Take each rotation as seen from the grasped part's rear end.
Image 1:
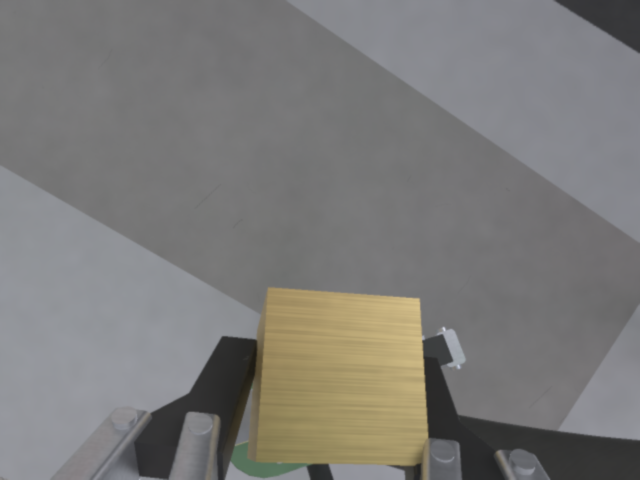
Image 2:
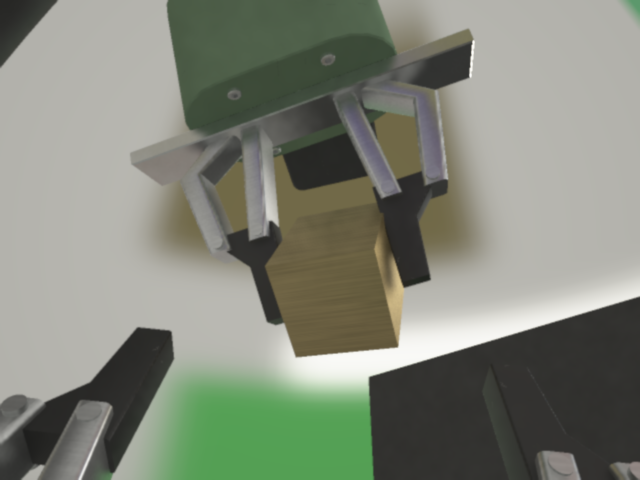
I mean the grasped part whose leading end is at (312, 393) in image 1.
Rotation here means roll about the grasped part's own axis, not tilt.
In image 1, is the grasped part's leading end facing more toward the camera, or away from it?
Away
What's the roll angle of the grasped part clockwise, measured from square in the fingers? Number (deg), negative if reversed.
-5
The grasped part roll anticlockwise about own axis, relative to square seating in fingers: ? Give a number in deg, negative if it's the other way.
+5
